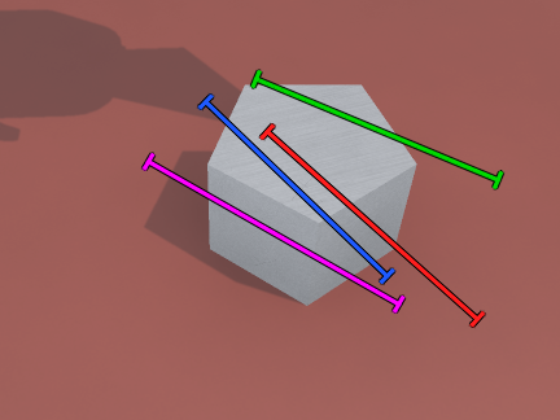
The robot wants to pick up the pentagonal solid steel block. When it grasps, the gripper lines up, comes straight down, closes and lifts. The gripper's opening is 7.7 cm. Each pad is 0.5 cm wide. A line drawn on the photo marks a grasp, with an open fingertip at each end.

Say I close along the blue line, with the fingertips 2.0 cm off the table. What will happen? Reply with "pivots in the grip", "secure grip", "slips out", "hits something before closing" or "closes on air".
secure grip
